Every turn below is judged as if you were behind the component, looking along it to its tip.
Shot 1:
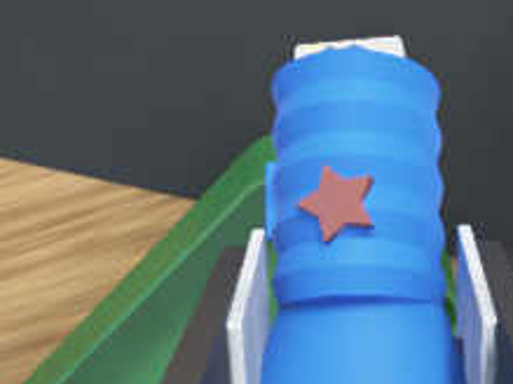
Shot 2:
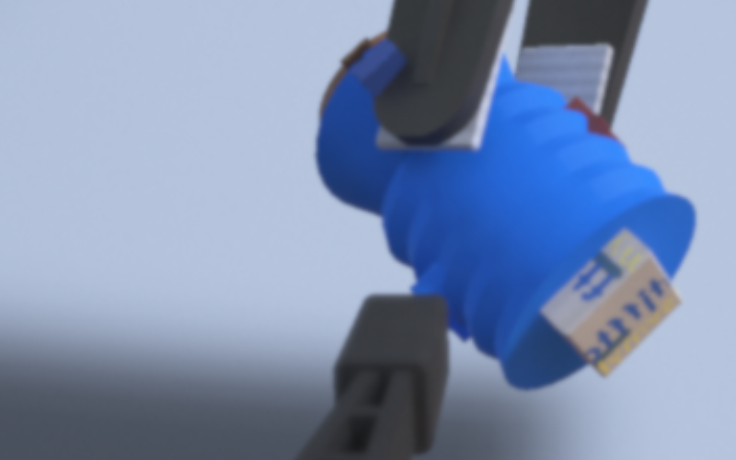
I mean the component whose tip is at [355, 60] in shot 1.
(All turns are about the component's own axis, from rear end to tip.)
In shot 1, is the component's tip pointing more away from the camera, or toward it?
Away

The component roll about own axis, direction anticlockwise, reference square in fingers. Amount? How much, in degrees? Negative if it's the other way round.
8

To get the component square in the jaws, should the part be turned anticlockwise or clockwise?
Clockwise
